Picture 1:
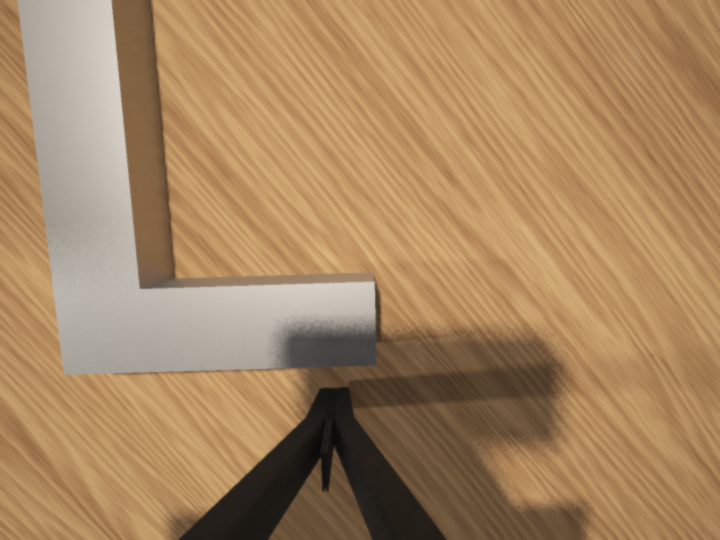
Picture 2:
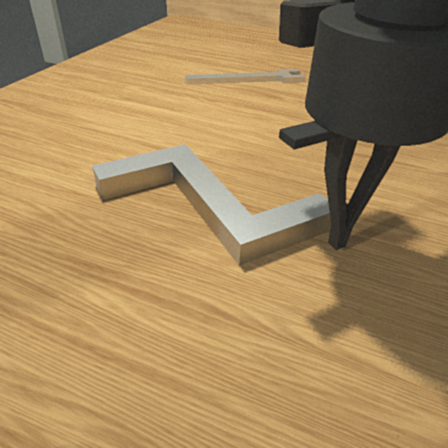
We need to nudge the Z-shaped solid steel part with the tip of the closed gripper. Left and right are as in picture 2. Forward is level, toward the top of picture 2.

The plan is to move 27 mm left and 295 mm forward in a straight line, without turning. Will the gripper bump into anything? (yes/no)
yes
